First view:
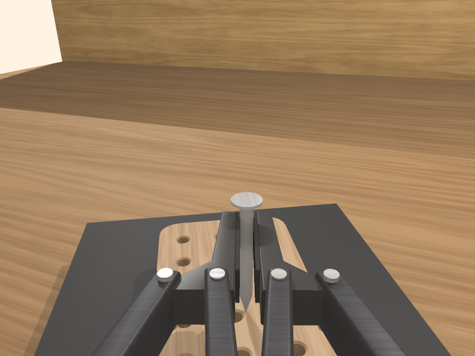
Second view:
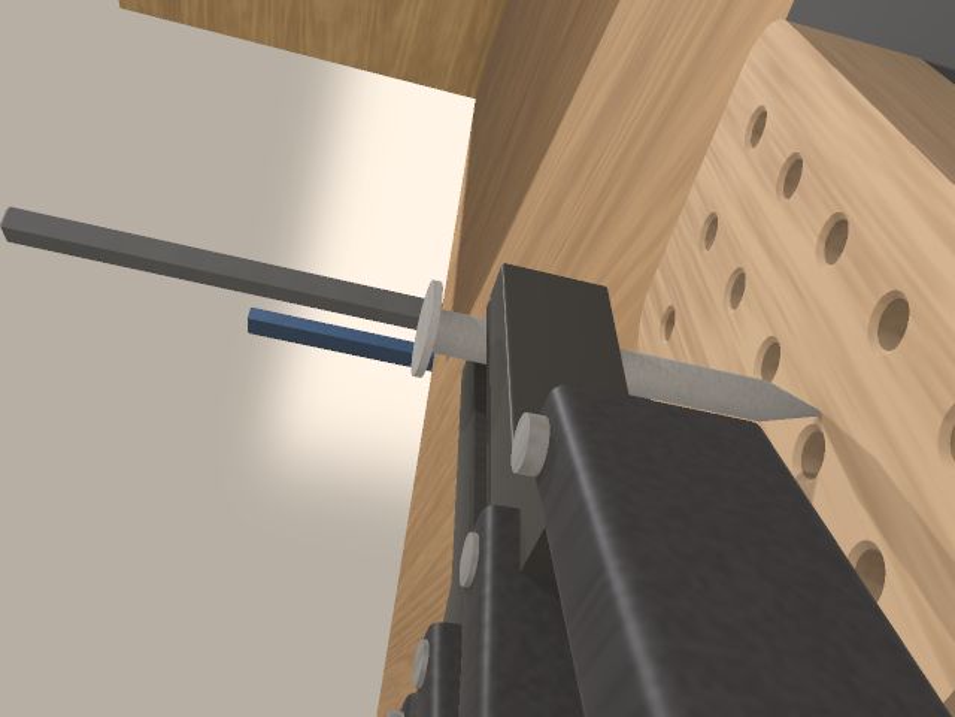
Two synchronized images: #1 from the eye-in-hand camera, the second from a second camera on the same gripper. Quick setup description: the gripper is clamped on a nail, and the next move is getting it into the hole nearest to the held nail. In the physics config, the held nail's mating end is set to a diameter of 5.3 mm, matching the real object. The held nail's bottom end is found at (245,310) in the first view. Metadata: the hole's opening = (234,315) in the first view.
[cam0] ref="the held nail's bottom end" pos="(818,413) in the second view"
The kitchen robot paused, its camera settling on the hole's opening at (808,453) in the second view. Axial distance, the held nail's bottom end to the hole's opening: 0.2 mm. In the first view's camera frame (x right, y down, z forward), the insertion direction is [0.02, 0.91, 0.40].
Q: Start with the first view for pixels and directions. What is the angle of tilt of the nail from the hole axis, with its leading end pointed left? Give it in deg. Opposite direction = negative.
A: 1
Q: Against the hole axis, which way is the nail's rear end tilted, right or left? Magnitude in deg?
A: Right, 1°
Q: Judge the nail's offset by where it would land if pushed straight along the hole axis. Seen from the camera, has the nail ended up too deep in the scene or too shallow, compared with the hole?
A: Too deep
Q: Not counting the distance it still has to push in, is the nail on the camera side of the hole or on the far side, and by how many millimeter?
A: On the far side, 3.0 mm.
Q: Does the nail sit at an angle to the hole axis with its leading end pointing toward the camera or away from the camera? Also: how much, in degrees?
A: Away, 1°
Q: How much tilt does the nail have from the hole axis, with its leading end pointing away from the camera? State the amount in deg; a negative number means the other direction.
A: 1
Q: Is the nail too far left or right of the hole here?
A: right
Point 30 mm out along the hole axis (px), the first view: (233,254)
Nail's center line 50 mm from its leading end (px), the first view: (246,205)
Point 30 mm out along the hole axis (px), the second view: (588,408)
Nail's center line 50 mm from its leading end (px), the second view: (442,332)
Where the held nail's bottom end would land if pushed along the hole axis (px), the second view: (819,413)
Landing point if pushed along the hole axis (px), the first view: (245,310)
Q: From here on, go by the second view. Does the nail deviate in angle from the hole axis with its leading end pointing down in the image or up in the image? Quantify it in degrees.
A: 0°
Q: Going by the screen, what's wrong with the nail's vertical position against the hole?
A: It's high
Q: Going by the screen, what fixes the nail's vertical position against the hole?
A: Bring it lower
